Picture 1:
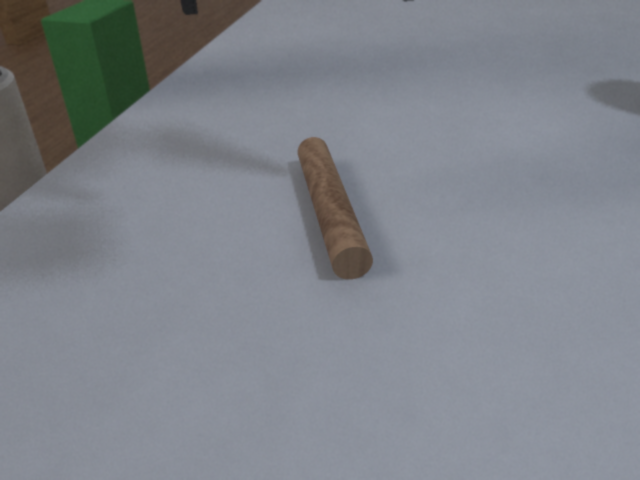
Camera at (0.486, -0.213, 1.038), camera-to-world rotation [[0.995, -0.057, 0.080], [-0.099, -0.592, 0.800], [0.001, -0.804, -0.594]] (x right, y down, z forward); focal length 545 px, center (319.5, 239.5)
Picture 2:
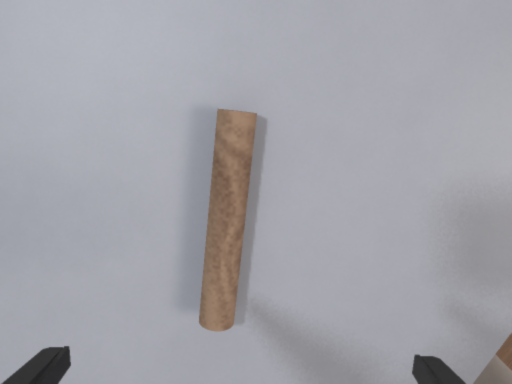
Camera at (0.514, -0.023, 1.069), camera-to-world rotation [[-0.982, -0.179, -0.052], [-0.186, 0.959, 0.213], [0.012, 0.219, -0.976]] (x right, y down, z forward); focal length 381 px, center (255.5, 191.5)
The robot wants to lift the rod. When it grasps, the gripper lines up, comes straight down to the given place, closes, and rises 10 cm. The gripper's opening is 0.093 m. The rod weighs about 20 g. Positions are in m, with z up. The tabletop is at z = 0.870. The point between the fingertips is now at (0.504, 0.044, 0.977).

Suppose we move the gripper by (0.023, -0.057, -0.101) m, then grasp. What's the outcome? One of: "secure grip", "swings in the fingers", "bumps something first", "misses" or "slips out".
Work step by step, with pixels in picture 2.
Open fingertips: (128, 117) and (316, 123)
Their height above the table: 0.007 m
Way in: clear.
The fingers overlap it by 0.013 m from their tips.
Width at the pads: 0.019 m
Once gripped, the pads press on it head-on.
Weight: about 20 g
Center of mass: (226, 222), 0.052 m horizontally from the middle of where it's gripped
The pads can hold that.
Answer: secure grip

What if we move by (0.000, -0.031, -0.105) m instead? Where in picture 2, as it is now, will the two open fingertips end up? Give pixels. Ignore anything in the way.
(168, 175) and (346, 181)

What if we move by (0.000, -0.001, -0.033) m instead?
(114, 294) and (375, 301)

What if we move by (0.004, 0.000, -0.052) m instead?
(119, 271) and (350, 277)
